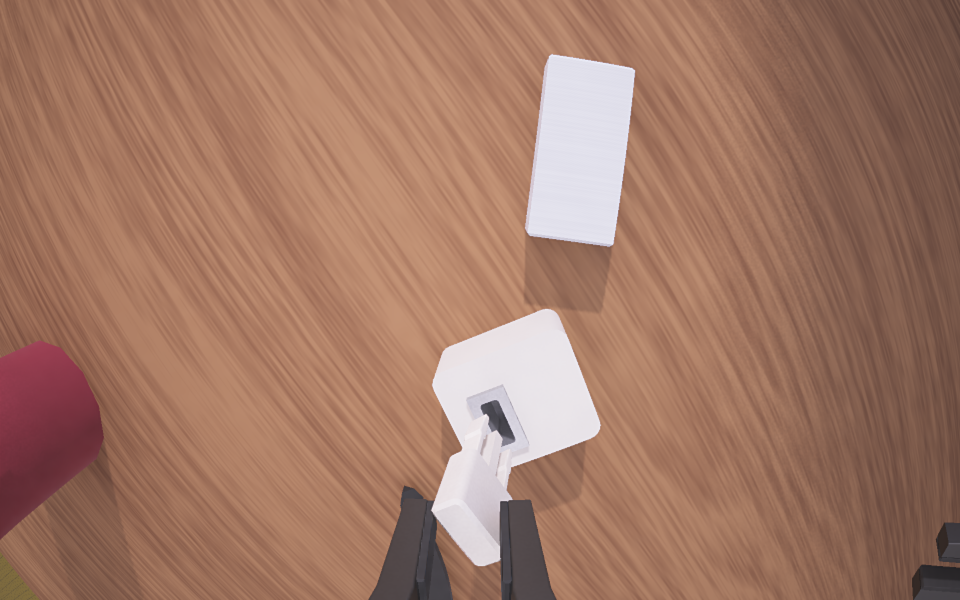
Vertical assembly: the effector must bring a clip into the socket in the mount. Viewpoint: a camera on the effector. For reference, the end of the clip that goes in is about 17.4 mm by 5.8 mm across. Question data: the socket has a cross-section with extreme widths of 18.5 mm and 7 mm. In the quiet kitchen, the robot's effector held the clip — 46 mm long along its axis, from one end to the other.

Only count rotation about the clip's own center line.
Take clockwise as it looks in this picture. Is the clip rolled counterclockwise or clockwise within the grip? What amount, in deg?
32° counterclockwise
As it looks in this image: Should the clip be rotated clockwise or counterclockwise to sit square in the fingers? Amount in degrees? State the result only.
32° clockwise
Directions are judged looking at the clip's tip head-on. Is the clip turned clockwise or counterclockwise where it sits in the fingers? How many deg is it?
32° clockwise
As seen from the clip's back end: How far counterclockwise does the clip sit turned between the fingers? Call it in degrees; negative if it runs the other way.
+32
